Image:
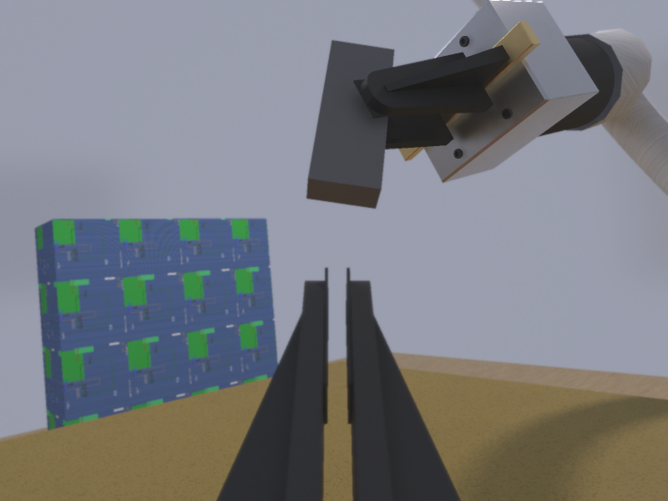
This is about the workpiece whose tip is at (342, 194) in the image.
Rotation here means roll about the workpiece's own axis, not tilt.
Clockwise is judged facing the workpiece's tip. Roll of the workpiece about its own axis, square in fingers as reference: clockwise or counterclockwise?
Counterclockwise

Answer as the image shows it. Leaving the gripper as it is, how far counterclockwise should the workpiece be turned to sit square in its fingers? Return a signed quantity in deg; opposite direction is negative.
-24

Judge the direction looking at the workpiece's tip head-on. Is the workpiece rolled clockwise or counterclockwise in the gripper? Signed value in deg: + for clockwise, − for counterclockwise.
-24

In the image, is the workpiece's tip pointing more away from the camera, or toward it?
Toward

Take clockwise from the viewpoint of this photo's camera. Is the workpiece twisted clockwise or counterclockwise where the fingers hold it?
Counterclockwise
